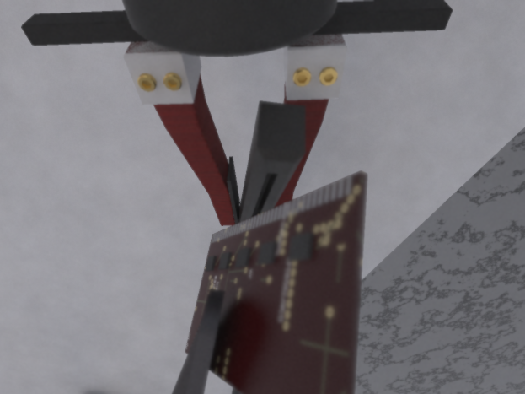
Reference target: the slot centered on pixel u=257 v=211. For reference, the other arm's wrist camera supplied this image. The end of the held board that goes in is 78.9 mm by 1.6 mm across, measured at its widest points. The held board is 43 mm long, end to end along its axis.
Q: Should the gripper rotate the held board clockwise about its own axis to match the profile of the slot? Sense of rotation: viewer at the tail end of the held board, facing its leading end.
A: no
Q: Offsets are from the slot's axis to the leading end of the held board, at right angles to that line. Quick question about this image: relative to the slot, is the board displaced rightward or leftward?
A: It's displaced rightward.
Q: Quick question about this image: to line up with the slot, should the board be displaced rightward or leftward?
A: It should be displaced leftward.
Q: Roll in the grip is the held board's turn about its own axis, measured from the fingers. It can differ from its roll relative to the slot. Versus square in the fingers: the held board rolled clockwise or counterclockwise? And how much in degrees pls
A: clockwise, 21 degrees
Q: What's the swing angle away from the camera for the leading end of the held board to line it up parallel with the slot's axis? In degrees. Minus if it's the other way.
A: -3
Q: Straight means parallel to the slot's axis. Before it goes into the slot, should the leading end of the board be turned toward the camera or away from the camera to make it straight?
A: toward
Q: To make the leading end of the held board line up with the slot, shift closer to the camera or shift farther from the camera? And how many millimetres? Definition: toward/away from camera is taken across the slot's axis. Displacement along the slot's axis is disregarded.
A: farther, 35.4 mm
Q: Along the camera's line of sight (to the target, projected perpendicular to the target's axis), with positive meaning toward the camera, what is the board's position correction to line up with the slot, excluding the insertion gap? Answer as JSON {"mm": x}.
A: {"mm": -35.4}
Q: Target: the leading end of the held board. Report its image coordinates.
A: (260, 214)
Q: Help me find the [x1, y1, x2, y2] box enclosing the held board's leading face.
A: [213, 172, 360, 234]
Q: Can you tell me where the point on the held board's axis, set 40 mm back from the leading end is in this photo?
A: (232, 369)
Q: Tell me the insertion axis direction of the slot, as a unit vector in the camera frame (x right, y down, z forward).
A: [0.04, -0.96, 0.29]
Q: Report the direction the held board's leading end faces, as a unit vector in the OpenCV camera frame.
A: [0.17, -0.93, 0.34]
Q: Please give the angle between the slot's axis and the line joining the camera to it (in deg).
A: 74 degrees
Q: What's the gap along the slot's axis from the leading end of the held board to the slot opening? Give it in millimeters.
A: 11.1 mm
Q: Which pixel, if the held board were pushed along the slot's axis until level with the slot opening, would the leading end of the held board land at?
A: (262, 178)
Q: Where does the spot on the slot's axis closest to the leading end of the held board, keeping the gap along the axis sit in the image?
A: (256, 238)
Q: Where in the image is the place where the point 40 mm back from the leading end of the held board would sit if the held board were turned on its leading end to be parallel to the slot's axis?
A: (253, 369)
